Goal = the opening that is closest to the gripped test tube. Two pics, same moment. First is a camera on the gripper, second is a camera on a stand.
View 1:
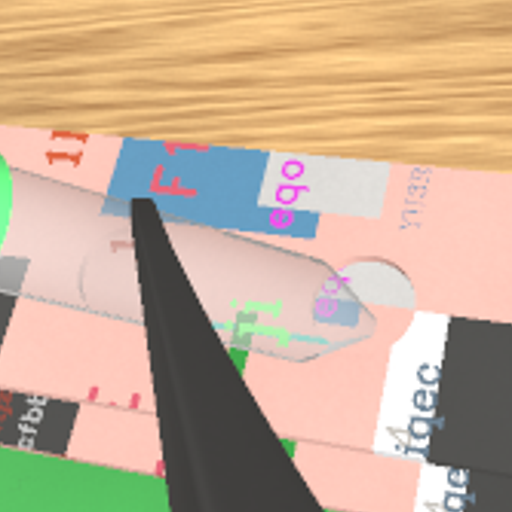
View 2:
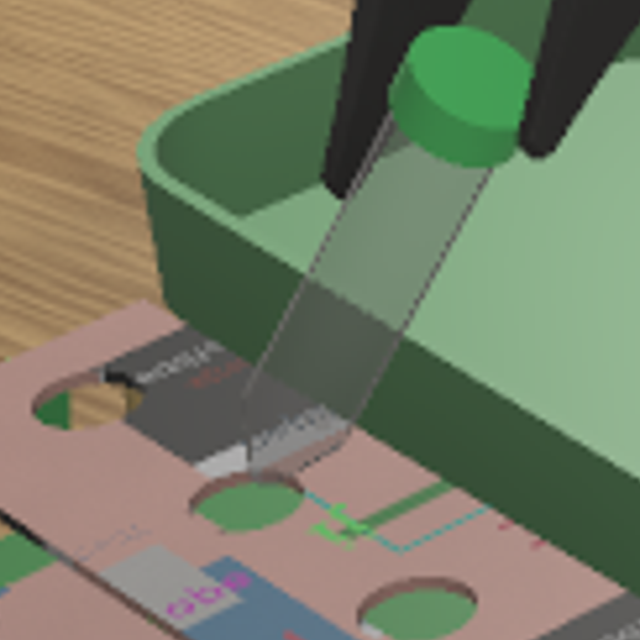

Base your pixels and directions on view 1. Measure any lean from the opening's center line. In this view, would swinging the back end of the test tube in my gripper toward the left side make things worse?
Yes
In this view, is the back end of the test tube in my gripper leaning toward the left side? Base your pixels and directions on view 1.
Yes
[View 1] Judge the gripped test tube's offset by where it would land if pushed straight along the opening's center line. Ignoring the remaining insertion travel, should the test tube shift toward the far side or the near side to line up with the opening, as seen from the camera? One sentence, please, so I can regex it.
It should shift toward the far side.
